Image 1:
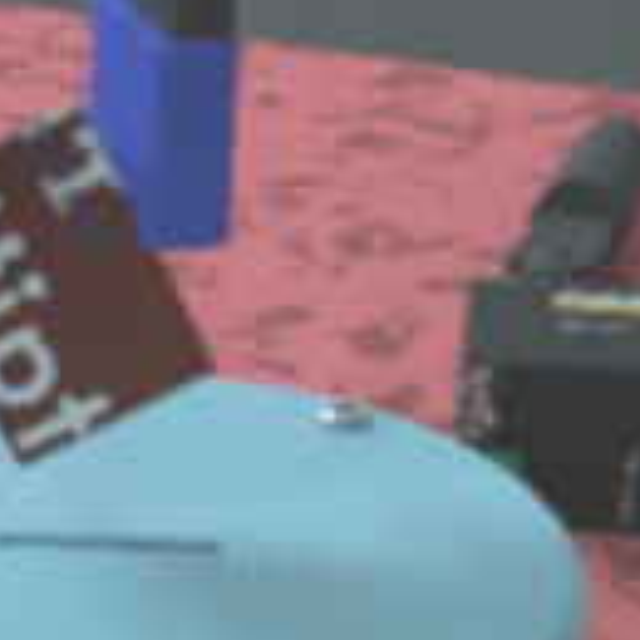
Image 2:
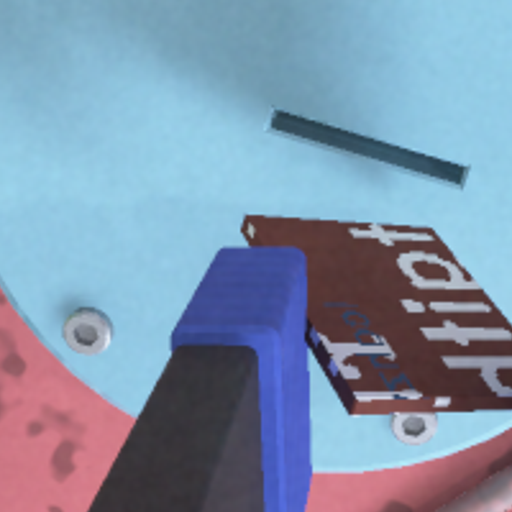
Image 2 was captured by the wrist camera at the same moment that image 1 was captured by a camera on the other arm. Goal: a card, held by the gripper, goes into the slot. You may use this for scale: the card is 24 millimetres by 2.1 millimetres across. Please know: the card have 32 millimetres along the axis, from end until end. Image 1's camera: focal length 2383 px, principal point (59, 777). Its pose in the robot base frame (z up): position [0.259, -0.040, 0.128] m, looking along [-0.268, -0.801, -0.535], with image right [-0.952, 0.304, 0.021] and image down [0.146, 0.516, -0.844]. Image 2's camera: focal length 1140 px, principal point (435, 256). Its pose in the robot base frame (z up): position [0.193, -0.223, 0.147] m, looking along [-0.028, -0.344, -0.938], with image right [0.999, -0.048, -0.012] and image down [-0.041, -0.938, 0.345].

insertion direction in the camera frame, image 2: [0.01, -0.35, 0.94]
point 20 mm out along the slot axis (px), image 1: (114, 369)
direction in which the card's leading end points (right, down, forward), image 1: [0.47, 0.81, 0.35]
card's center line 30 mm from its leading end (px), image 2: (455, 391)
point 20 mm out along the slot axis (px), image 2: (354, 196)
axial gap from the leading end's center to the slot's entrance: 1.14 cm

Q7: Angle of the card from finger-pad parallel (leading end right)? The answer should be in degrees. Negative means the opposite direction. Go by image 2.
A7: -25
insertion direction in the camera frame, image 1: [-0.02, 0.84, 0.54]
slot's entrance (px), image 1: (108, 542)
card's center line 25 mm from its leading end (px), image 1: (6, 213)
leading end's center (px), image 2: (339, 228)

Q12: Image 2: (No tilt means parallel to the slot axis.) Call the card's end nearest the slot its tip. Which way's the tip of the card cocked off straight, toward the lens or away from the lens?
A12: Toward

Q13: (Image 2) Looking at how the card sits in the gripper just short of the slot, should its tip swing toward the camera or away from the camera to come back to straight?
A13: Its tip should swing 8° away from the camera.
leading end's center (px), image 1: (118, 418)
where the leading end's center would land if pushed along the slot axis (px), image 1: (114, 514)

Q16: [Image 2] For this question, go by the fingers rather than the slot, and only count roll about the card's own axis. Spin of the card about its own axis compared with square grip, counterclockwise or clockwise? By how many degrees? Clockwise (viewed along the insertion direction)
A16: clockwise, 20 degrees
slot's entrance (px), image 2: (367, 148)

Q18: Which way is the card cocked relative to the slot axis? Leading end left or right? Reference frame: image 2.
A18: left

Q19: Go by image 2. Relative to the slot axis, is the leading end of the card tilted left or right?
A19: left
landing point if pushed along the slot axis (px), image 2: (348, 198)

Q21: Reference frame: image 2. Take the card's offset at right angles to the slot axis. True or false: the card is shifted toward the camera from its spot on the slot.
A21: False

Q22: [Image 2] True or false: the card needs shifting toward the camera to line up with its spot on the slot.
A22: True

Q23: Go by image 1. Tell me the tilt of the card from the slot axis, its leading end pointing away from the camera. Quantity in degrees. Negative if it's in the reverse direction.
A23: -8

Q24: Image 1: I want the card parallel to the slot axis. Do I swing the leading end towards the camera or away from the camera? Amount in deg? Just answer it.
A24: away, 8 degrees
